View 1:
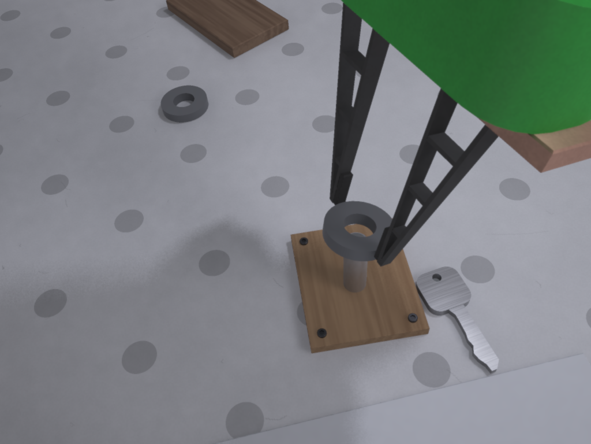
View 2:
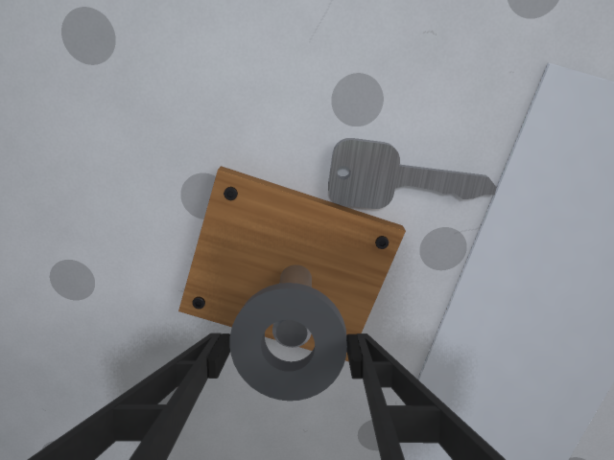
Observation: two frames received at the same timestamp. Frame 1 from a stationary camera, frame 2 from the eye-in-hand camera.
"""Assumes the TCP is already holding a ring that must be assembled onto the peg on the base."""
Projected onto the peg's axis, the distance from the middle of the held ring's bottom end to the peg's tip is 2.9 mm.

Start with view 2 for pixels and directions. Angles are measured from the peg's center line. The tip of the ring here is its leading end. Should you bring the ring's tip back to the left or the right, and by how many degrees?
The left, 4°
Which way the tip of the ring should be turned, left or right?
It should be turned to the left.
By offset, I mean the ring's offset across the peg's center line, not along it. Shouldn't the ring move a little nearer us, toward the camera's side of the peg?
No
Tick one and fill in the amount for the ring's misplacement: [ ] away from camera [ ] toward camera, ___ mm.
Toward camera, 0.7 mm
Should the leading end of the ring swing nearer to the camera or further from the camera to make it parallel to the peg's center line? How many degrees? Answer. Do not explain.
nearer, 11°
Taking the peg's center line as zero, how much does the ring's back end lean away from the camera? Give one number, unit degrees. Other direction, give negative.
-11
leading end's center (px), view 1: (357, 235)
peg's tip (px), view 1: (356, 240)
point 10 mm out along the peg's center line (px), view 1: (356, 225)
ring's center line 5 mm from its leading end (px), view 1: (359, 226)
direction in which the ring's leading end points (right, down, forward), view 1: [-0.08, 0.72, 0.69]
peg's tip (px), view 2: (291, 333)
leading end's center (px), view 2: (290, 337)
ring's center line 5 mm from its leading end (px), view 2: (288, 345)
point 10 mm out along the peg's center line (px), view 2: (289, 356)
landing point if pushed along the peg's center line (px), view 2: (290, 330)
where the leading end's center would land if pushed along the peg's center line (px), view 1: (357, 239)
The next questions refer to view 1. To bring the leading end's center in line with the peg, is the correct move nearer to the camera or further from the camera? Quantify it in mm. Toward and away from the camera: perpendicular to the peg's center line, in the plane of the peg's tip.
nearer, 0.5 mm
